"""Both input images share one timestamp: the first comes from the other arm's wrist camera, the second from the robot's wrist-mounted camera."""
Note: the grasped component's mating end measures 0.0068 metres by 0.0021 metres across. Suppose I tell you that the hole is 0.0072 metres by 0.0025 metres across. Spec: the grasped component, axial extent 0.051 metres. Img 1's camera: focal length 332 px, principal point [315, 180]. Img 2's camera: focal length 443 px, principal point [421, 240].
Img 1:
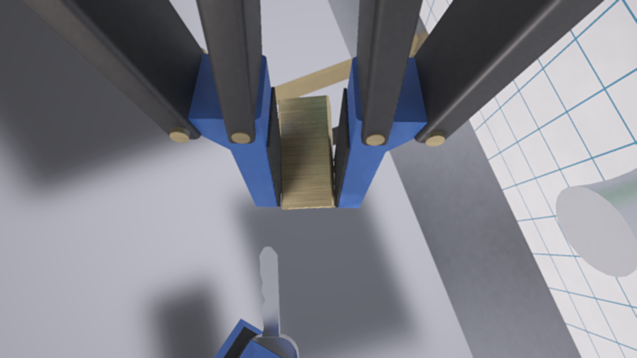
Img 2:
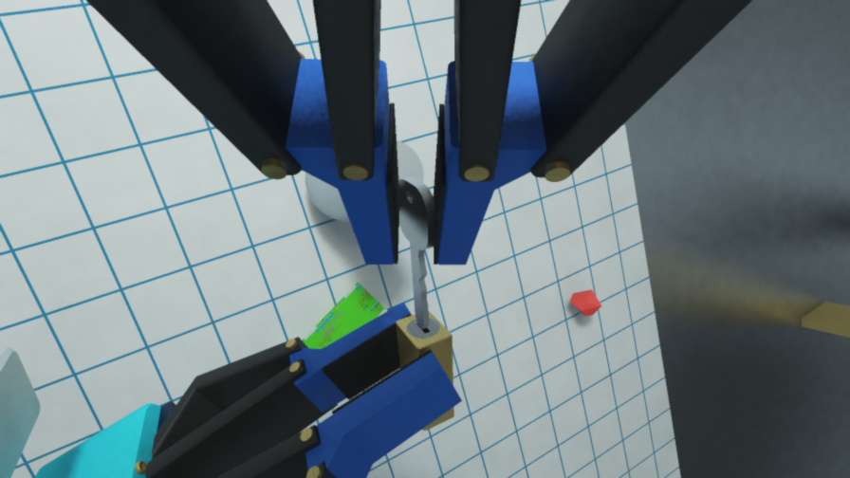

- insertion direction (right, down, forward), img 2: [0.05, 0.90, 0.44]
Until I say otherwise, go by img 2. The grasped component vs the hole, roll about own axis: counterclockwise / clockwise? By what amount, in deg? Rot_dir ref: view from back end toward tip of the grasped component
0°
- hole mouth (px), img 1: [310, 208]
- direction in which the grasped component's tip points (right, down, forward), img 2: [0.05, 0.89, 0.44]
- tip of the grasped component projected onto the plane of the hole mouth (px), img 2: [424, 358]
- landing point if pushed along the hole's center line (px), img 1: [266, 210]
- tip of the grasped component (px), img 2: [422, 326]
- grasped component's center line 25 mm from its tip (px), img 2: [418, 261]
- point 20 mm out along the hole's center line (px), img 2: [420, 283]
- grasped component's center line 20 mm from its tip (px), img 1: [269, 302]
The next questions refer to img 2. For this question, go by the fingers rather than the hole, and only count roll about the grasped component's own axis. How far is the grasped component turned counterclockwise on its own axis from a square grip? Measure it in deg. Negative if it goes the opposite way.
28
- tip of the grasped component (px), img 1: [267, 247]
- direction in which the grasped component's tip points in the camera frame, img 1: [-0.05, -0.99, 0.10]
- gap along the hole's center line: 13.6 mm
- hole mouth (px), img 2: [423, 327]
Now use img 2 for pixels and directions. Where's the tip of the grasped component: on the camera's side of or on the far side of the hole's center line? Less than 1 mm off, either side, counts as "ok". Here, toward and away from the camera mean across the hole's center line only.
camera's side
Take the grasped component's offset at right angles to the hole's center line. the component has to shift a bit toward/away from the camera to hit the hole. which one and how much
away, 17.3 mm
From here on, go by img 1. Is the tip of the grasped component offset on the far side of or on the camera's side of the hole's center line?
camera's side
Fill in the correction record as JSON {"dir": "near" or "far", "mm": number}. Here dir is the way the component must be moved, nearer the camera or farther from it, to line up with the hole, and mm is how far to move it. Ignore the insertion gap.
{"dir": "far", "mm": 4.6}
